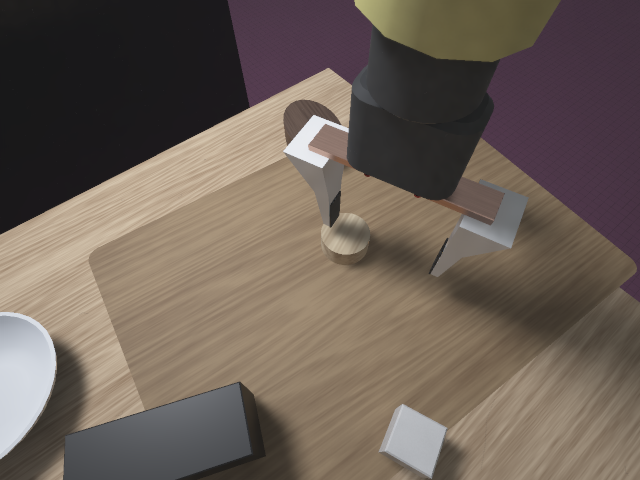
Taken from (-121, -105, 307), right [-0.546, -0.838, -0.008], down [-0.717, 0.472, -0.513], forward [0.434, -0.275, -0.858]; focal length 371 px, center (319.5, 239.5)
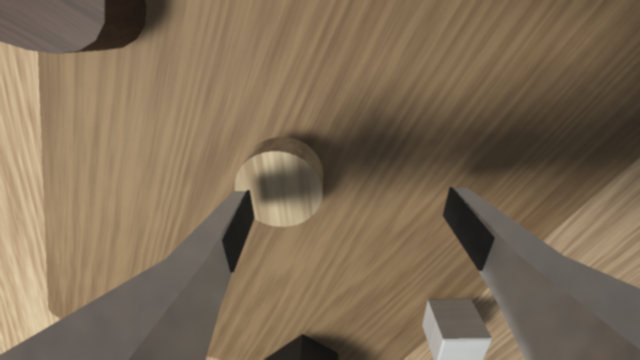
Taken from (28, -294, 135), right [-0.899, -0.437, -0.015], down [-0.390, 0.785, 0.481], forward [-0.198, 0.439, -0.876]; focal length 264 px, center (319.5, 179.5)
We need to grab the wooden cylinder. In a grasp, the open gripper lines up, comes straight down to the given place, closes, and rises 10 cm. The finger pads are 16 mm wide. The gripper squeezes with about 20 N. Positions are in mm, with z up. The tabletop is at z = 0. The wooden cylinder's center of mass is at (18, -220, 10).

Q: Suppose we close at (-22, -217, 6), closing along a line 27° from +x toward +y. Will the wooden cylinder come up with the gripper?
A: No
